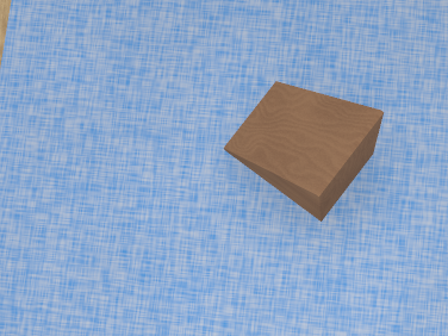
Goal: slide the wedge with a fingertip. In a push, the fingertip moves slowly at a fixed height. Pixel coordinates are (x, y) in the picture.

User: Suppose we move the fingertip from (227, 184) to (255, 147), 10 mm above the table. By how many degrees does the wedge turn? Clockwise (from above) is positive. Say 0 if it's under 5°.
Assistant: 21
